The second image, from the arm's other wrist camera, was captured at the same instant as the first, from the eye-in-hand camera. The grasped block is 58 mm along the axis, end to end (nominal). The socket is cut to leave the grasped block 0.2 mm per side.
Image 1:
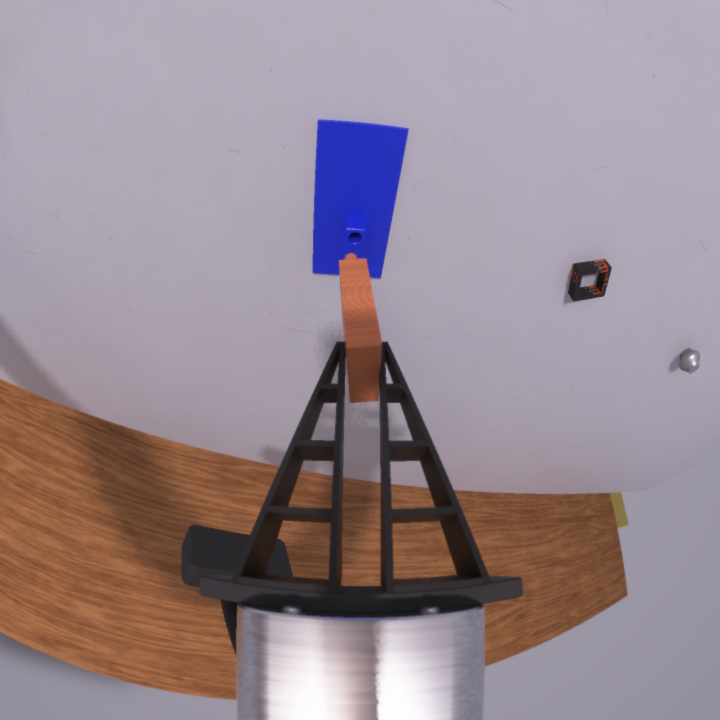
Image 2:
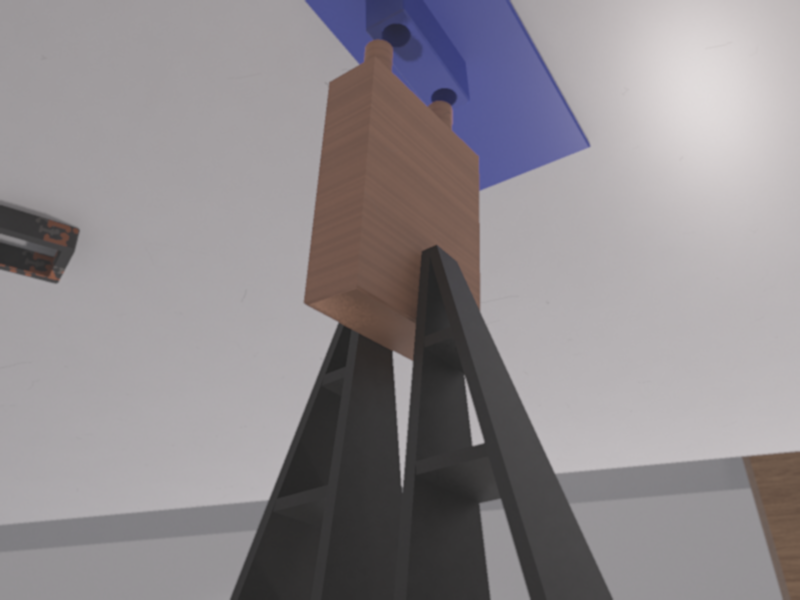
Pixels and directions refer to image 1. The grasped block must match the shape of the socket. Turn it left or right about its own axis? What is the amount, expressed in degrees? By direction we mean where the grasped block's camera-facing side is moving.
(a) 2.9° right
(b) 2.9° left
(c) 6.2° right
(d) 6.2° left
c
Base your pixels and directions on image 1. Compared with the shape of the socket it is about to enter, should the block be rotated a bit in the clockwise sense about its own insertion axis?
Yes
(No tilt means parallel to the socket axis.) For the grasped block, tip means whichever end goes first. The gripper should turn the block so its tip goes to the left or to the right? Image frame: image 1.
So the tip goes to the right.
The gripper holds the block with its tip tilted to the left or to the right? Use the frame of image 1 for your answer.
The tip is tilted to the left.
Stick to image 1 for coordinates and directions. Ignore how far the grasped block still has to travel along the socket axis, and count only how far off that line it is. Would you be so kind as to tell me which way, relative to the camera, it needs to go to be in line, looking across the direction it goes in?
Toward the camera
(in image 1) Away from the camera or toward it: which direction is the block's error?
Away from the camera.
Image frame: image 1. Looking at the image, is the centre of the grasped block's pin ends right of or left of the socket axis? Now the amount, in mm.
0 mm
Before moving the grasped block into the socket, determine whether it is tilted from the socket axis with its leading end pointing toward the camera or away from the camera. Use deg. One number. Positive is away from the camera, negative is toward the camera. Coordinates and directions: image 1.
0.3
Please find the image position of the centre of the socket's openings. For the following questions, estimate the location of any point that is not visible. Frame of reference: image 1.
[352, 256]
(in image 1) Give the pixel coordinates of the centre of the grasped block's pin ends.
[351, 275]
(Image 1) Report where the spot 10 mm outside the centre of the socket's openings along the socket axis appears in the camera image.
[352, 268]
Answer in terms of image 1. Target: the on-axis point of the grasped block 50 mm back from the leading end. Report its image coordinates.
[362, 359]
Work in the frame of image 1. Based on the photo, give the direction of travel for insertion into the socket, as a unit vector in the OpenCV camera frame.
[0.00, -0.79, 0.61]
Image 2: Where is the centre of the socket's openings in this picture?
[421, 68]
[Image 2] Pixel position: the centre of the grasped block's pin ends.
[410, 79]
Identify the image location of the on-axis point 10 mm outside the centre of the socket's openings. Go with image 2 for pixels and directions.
[423, 101]
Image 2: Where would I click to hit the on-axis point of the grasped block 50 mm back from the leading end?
[400, 292]
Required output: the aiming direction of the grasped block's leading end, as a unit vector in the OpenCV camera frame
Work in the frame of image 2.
[0.04, -0.89, 0.45]
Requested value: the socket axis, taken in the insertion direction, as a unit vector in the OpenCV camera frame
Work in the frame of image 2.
[-0.03, -0.86, 0.50]
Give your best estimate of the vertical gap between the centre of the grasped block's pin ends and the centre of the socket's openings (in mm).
8 mm
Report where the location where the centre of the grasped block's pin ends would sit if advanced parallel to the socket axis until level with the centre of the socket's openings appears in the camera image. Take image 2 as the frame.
[409, 52]
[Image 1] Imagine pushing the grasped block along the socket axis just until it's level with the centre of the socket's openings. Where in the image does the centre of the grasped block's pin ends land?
[351, 265]
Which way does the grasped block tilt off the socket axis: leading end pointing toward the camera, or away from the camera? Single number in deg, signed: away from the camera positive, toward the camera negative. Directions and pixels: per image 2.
-3.2
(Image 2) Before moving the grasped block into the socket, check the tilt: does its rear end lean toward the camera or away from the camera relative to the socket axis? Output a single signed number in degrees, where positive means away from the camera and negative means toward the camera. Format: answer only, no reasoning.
3.2
